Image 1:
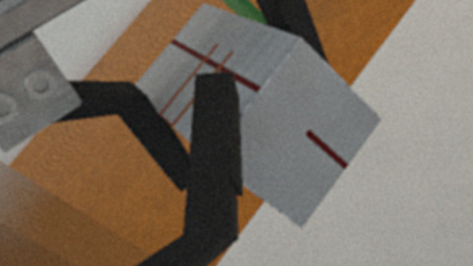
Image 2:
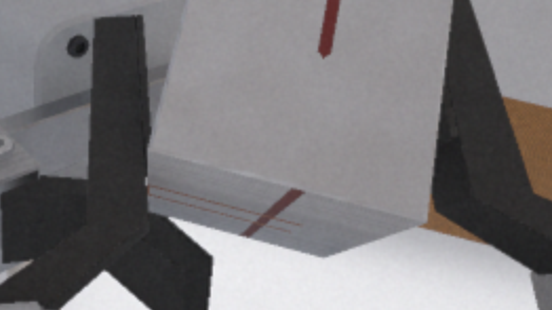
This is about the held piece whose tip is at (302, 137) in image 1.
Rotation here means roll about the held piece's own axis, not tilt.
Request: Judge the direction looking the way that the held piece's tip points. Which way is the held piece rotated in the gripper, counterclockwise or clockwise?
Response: Clockwise
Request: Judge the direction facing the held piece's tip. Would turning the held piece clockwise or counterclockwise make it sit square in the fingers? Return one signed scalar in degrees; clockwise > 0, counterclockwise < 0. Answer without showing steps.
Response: 18
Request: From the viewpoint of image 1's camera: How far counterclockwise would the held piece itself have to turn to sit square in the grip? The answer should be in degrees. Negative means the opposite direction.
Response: -18
